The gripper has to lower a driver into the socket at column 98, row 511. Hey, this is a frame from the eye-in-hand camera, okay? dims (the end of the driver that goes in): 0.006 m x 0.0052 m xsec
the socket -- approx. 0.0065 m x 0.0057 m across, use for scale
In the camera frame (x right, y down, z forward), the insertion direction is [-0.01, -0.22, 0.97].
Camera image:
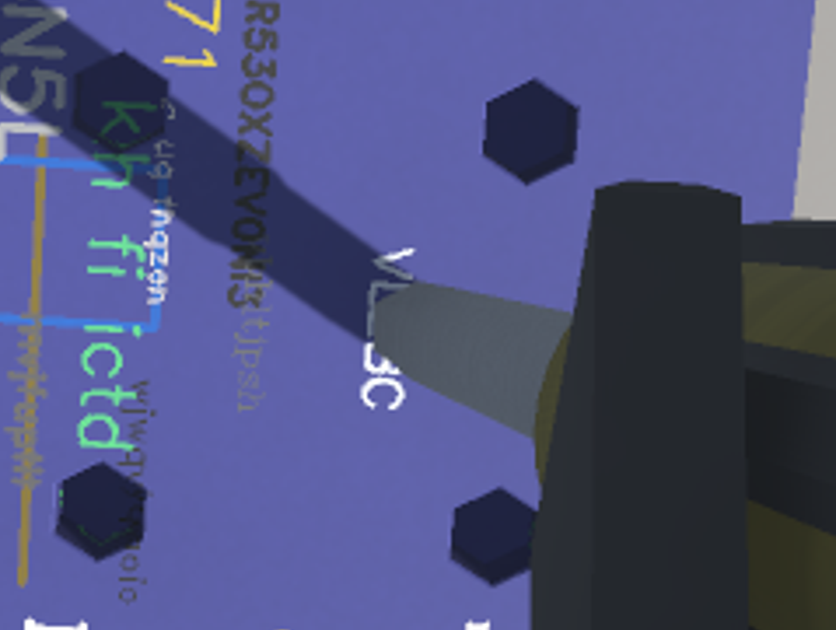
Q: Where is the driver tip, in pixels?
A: (414, 328)
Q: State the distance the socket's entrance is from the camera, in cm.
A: 17.8 cm
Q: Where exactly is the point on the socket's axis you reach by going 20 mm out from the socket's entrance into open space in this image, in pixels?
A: (75, 591)
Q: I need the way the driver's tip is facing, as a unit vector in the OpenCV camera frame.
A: [-0.09, -0.10, 0.99]
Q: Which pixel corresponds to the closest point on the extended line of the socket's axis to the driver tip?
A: (96, 519)
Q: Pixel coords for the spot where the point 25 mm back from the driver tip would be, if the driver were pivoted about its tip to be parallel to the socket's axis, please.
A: (435, 404)
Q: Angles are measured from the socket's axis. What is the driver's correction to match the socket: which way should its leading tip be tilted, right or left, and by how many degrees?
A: Right, 5 degrees
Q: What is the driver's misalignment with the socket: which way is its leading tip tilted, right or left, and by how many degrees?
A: Left, 5 degrees
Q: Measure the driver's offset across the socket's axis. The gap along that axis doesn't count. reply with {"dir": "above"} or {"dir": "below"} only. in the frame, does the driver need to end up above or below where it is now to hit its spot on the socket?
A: {"dir": "below"}
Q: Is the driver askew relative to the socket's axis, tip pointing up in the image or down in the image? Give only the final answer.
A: down
